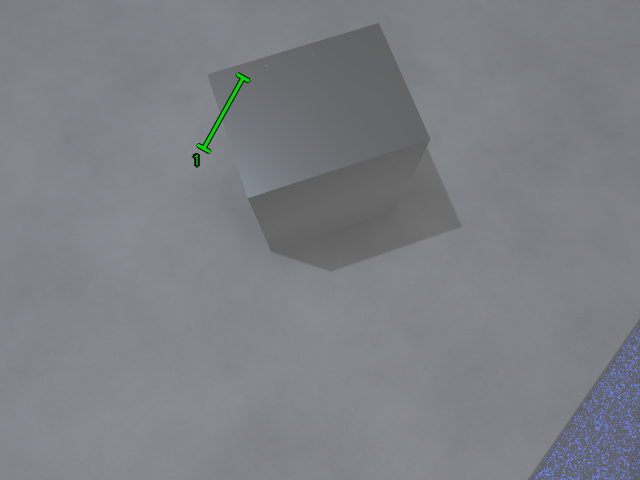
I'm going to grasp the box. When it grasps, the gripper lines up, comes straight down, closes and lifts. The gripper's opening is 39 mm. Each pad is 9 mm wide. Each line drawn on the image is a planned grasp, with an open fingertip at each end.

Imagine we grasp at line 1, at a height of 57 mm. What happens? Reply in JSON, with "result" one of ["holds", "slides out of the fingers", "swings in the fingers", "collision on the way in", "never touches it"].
{"result": "slides out of the fingers"}
